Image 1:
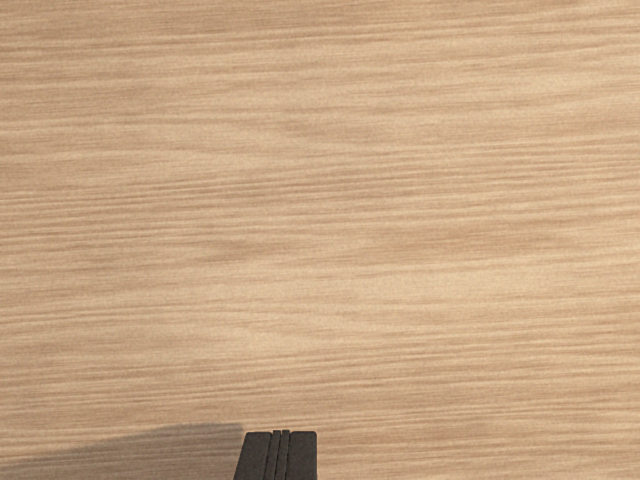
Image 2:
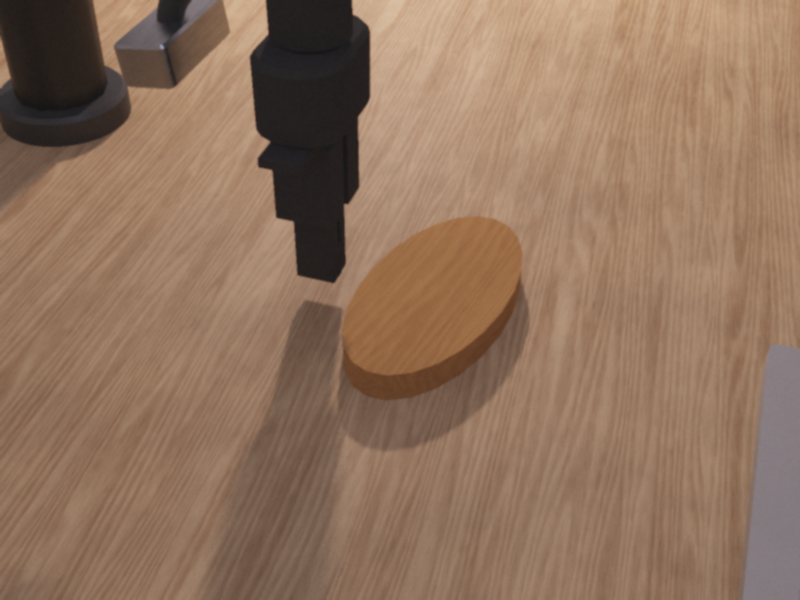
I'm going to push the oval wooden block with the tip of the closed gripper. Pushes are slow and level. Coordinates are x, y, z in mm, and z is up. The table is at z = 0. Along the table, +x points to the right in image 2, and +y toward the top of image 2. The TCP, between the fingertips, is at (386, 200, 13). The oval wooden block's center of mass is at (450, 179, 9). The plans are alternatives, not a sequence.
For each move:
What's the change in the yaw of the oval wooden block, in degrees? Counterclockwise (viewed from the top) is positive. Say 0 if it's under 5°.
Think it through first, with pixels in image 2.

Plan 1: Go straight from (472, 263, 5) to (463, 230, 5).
Center of mass: (435, 300)
Path: (467, 218) to (455, 251)
The line of the push goes through the center of mass.
That leaves almost no lever to turn it.
Answer: 0

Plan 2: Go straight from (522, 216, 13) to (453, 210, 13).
Center of mass: (435, 300)
Path: (560, 254) to (440, 260)
Looking along the push, its line passes 30 mm right of the center of mass.
Pushing on the right turns it counterclockwise.
Answer: 27

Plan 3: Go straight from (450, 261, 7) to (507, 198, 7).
Center of mass: (435, 300)
Path: (432, 218) to (535, 283)
Looking along the push, its line passes 55 mm left of the center of mass.
Pushing on the left turns it clockwise.
Answer: -43

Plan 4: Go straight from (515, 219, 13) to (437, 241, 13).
Center of mass: (435, 300)
Path: (547, 252) to (411, 228)
Looking along the push, its line passes 56 mm right of the center of mass.
Pushing on the right turns it counterclockwise.
Answer: 43

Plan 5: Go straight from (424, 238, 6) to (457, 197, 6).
Center of mass: (435, 300)
Path: (390, 240) to (448, 283)
Looking along the push, its line passes 17 mm left of the center of mass.
Pushing on the left turns it clockwise.
Answer: -21

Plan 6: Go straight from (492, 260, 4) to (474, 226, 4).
Center of mass: (435, 300)
Path: (500, 222) to (474, 256)
The line of the push goes through the center of mass.
That leaves almost no lever to turn it.
Answer: 0
